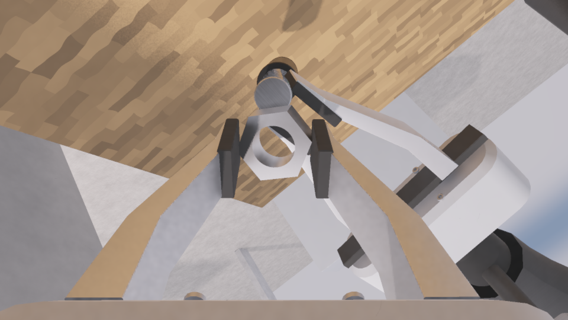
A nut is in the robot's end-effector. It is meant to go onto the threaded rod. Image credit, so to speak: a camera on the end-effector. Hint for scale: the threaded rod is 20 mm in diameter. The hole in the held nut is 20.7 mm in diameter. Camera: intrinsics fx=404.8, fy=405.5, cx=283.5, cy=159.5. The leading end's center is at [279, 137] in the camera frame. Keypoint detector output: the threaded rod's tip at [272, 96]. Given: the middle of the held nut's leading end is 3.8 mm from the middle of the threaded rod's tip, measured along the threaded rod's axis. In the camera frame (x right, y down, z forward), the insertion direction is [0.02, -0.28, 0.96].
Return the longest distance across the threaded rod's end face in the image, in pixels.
36 px
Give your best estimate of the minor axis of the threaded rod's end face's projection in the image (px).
35 px
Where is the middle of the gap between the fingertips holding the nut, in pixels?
[275, 140]
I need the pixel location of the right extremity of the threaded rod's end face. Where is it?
[290, 96]
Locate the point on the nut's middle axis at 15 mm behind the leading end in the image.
[274, 145]
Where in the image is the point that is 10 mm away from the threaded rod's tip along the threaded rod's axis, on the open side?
[271, 98]
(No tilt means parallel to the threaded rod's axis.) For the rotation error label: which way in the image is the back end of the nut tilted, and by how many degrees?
Left, 7°
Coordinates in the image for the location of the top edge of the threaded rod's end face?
[272, 77]
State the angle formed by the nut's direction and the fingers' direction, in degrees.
13 degrees
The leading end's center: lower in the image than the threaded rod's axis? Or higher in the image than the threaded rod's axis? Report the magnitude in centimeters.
lower, 2.09 cm
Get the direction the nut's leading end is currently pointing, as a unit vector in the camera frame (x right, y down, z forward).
[0.14, -0.31, 0.94]
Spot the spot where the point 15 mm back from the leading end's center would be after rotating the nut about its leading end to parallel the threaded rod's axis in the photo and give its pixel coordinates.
[277, 144]
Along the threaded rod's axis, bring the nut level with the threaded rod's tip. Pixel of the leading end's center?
[279, 136]
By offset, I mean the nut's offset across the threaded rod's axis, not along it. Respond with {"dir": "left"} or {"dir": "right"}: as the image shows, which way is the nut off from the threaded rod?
{"dir": "right"}
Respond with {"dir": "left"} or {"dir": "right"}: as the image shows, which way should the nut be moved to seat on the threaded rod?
{"dir": "left"}
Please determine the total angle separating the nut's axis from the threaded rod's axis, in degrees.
7 degrees
